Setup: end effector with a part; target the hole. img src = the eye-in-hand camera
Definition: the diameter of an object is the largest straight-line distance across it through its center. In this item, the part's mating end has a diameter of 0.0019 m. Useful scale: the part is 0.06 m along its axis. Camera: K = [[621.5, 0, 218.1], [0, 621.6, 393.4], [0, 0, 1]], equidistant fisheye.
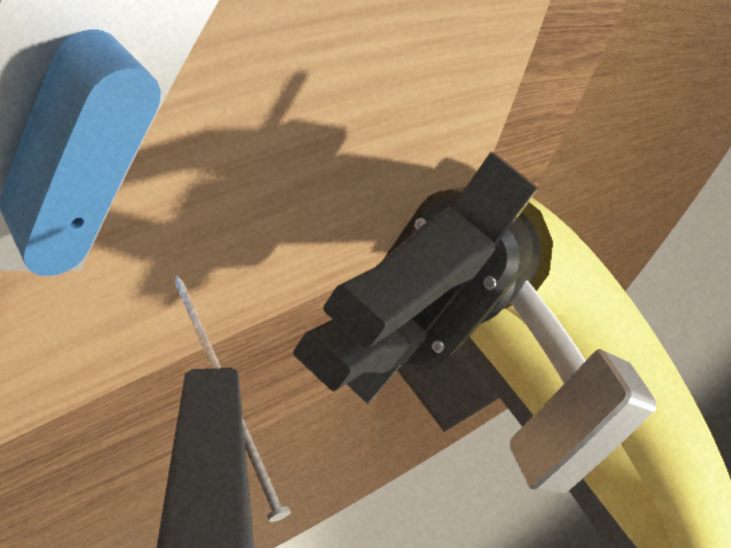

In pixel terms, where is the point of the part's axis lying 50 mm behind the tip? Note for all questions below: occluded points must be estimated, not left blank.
(259, 468)

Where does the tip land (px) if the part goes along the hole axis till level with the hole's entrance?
(126, 201)

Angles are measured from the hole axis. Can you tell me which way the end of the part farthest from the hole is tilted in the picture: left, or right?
Left

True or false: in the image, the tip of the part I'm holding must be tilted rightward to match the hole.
False

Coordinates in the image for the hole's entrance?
(77, 223)

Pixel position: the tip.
(176, 275)

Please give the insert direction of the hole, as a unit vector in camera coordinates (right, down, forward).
[-0.49, -0.77, 0.42]

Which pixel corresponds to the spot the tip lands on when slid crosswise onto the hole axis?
(122, 300)

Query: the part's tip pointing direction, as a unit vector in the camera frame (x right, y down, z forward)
[-0.34, -0.81, 0.47]

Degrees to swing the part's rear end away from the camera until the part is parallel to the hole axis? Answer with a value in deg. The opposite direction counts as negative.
4

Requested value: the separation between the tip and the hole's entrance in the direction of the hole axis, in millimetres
28.3 mm

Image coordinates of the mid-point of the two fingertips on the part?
(213, 380)

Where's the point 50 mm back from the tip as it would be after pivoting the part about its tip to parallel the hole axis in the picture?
(295, 454)
